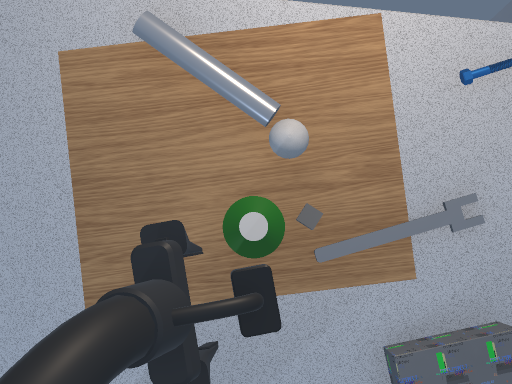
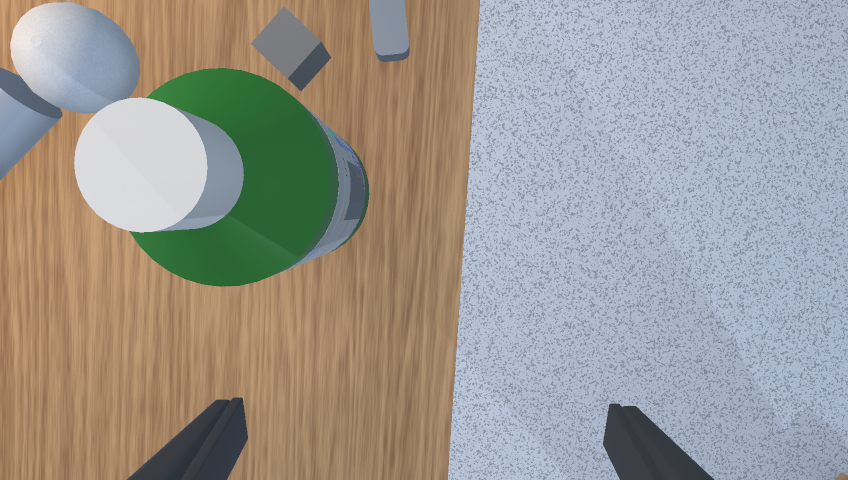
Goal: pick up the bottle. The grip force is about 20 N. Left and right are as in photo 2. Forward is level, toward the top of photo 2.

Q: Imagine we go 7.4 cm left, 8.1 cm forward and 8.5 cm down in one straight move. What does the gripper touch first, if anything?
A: The bottle
